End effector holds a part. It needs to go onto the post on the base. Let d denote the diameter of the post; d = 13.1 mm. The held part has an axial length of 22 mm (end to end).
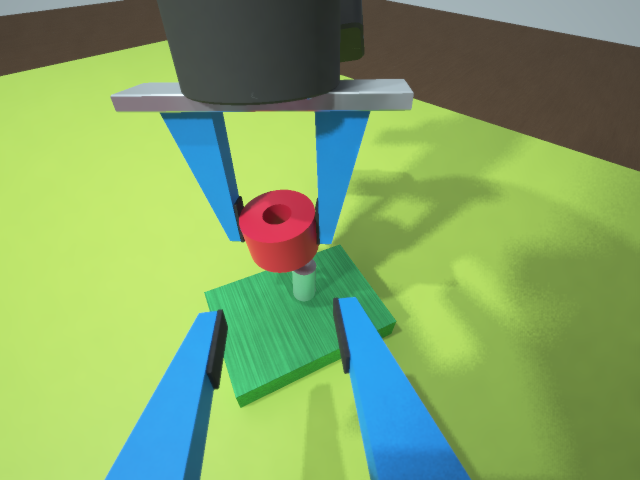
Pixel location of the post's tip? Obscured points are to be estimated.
[304, 265]

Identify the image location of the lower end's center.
[284, 245]

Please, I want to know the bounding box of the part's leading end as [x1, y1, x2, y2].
[250, 220, 319, 272]

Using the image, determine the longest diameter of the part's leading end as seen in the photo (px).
69 px

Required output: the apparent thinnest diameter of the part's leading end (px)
51 px

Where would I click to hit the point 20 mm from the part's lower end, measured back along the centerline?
[277, 216]

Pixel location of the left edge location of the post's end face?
[291, 266]

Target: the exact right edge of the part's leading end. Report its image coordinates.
[319, 241]

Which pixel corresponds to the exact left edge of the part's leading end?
[250, 249]

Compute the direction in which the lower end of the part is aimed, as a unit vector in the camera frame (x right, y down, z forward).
[0.09, 0.67, 0.74]

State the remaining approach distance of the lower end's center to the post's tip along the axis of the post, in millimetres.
14.5 mm

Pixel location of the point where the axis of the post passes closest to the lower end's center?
[304, 247]

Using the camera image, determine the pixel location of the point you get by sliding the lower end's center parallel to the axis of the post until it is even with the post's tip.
[286, 263]

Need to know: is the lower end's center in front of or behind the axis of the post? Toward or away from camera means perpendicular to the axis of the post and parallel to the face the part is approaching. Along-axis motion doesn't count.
behind

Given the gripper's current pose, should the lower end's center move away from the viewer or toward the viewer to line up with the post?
toward

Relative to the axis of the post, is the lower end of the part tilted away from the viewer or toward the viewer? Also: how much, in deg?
away, 1.3°

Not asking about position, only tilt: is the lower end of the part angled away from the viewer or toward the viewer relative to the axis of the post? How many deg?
away, 1.3°

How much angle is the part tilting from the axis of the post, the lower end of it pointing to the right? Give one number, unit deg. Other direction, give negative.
7.0

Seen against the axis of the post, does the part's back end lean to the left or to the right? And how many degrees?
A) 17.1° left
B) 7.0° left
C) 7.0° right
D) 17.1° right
B

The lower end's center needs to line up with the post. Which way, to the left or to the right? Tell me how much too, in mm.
right, 9.7 mm

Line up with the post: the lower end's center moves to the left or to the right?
right
